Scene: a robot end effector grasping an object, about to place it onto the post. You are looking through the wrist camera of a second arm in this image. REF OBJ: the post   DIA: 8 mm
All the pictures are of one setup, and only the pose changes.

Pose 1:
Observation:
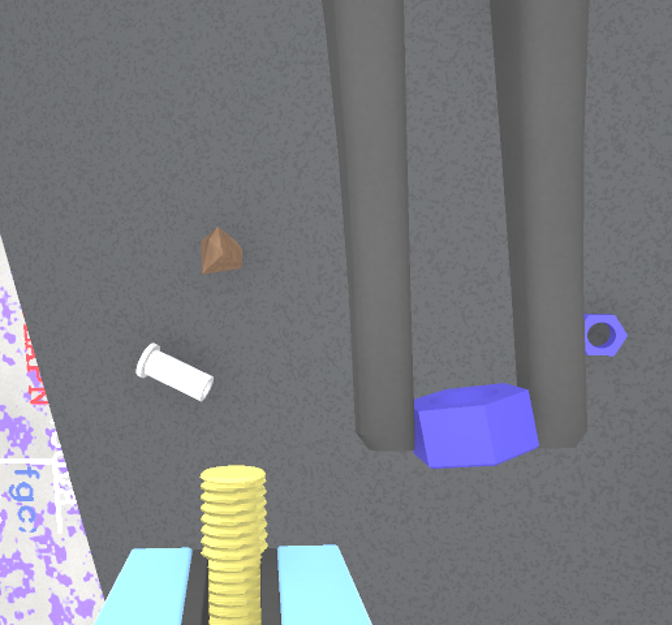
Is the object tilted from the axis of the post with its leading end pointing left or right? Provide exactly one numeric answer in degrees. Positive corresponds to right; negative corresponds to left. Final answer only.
10

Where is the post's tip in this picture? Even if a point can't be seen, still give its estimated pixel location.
(232, 471)

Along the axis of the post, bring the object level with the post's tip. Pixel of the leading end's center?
(474, 465)

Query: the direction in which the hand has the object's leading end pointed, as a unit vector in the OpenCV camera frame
[0.19, 0.98, 0.00]

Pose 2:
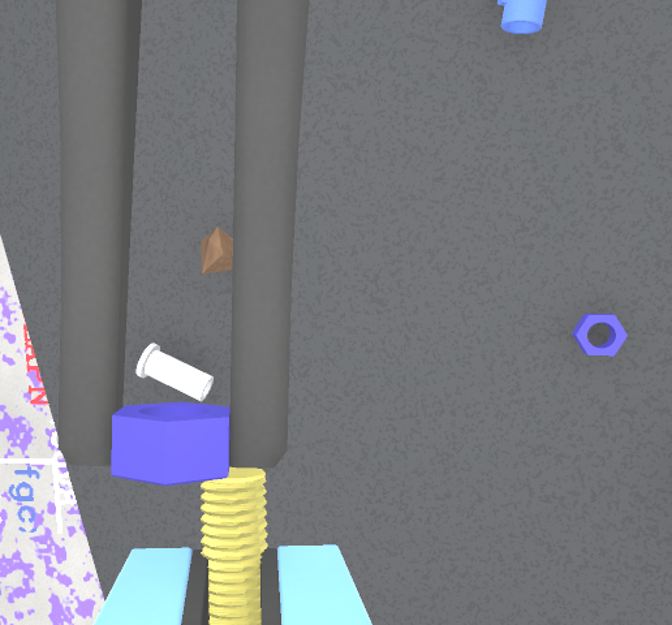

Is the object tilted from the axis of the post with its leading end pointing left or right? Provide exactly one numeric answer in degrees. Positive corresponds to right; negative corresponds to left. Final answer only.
-2

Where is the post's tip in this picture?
(232, 471)

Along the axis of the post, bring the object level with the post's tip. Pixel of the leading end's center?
(173, 477)

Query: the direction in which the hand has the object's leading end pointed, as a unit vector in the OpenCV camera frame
[-0.01, 1.00, 0.01]

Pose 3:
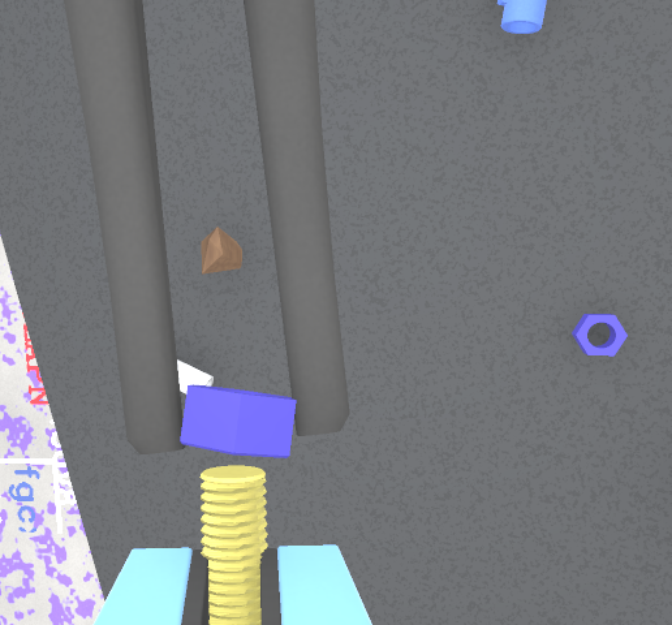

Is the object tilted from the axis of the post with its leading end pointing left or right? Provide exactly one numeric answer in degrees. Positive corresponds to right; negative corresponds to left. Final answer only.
-9

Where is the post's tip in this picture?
(232, 471)

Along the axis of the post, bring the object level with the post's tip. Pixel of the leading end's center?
(235, 468)

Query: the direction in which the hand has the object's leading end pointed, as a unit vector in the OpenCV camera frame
[-0.13, 0.99, -0.09]
